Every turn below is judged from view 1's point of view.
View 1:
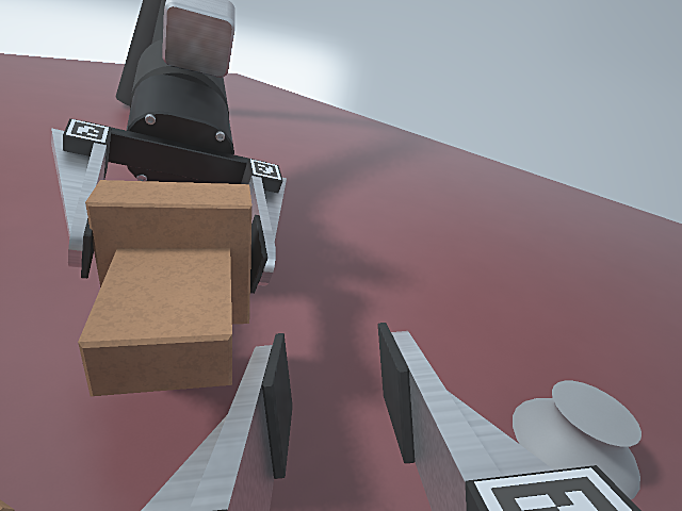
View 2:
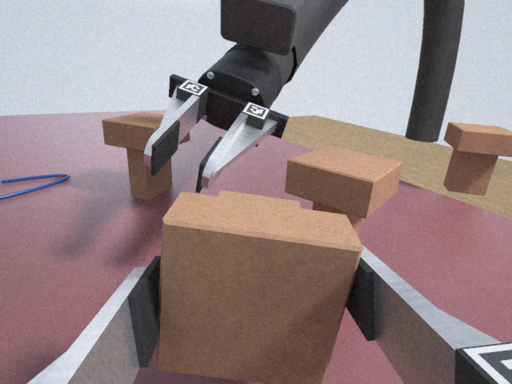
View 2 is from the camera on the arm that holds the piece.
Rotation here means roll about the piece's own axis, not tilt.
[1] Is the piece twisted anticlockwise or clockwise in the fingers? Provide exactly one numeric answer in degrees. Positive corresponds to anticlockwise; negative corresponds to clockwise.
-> 12
